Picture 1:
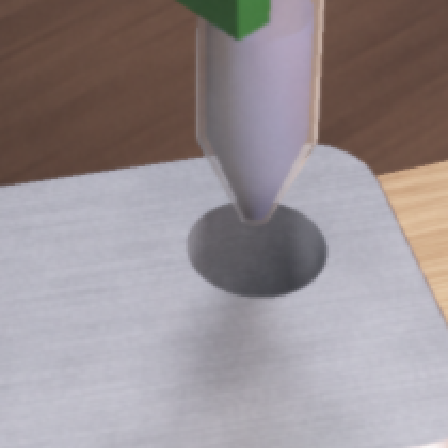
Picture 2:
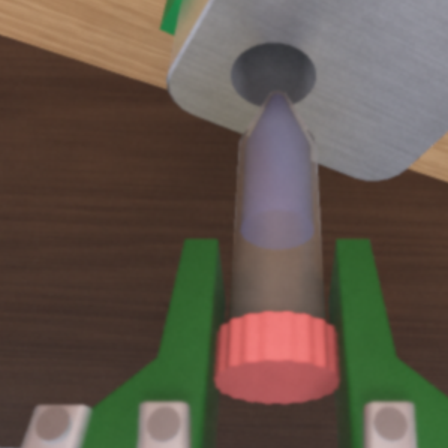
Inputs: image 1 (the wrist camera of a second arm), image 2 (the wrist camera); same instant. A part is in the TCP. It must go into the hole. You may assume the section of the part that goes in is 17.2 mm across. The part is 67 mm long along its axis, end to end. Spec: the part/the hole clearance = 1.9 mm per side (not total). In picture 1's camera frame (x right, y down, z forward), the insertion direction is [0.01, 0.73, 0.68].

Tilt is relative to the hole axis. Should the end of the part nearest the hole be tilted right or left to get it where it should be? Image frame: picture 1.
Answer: left

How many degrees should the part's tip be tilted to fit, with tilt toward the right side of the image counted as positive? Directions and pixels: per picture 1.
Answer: -2°

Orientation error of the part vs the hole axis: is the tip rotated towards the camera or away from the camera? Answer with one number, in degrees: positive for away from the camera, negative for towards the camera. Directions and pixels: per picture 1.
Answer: -2

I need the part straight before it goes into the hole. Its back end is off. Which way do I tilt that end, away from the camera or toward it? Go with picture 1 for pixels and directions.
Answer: Toward the camera.

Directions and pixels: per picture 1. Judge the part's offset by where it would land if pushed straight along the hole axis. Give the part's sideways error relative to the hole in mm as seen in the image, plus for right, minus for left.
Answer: -0.7 mm

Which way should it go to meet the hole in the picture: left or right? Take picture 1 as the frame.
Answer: Right

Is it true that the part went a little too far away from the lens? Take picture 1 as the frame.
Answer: No

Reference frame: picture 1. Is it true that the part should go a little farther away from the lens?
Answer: Yes

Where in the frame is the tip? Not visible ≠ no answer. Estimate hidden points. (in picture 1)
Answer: [254, 216]

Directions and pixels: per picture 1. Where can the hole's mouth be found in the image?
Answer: [256, 247]

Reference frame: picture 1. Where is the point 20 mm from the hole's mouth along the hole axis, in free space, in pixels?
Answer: [264, 147]

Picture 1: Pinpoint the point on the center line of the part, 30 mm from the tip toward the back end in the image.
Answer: [258, 52]

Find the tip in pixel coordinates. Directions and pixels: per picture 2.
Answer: [277, 96]

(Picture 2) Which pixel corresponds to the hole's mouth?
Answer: [273, 77]

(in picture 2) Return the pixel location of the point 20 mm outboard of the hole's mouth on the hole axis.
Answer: [273, 135]

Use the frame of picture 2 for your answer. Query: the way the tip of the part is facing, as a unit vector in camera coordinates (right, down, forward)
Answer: [0.00, -0.77, 0.64]

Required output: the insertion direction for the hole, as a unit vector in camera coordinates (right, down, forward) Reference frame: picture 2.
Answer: [0.00, -0.73, 0.68]

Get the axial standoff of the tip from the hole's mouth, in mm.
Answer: 7.2 mm

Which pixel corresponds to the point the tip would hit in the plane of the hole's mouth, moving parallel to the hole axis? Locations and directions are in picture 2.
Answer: [277, 76]

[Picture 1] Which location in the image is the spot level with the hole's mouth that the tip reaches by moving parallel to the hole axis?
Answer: [252, 251]

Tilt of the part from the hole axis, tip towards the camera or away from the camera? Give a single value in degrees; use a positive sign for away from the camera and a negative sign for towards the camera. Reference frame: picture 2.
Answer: -3

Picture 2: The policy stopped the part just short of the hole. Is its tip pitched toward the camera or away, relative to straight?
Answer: Its tip is pitched toward the camera.

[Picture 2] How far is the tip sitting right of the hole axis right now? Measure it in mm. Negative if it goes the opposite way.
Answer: 1.1
